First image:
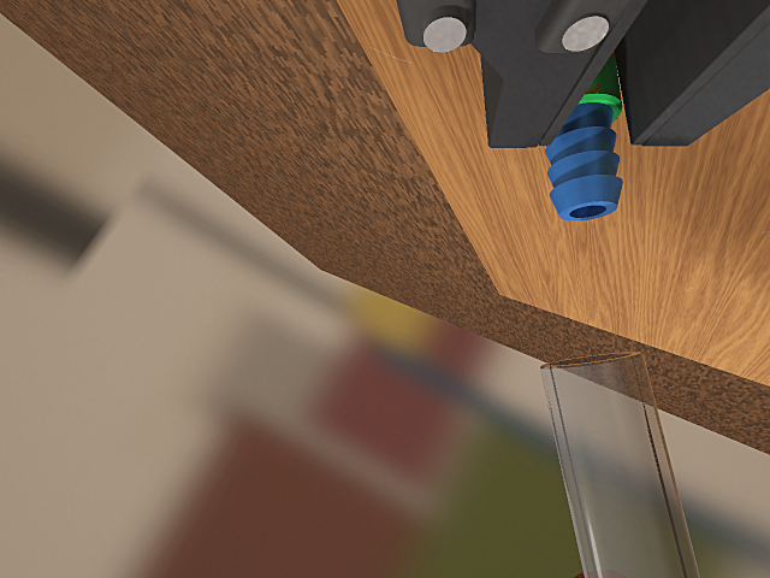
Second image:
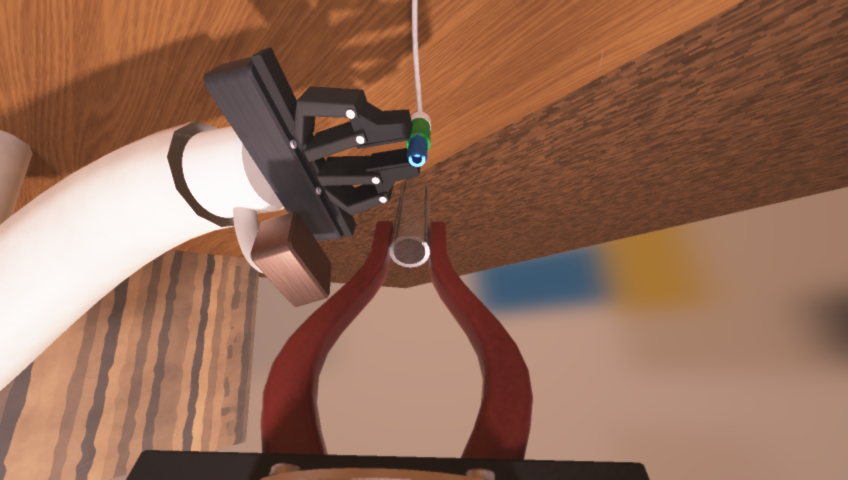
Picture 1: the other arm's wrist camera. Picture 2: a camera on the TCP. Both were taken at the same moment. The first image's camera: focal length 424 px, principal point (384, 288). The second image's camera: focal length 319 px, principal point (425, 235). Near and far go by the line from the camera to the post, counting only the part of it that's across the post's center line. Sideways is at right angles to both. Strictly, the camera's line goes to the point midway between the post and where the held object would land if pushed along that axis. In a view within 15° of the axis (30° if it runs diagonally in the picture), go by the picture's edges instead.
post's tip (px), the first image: (587, 211)
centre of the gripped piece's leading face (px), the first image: (588, 359)
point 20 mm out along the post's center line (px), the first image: (601, 327)
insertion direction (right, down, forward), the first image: [-0.02, -0.98, 0.20]
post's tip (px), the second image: (417, 159)
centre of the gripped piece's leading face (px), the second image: (415, 189)
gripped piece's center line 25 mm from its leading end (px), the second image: (412, 215)
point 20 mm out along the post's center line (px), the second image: (415, 179)
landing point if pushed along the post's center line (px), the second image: (417, 164)
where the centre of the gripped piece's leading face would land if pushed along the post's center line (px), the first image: (572, 210)

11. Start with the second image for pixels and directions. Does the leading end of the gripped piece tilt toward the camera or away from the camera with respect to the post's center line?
away

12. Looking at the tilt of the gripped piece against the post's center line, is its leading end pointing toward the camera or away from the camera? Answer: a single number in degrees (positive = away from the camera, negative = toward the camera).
8

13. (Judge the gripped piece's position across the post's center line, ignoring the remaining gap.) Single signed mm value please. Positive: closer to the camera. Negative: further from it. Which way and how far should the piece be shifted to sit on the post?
3.0
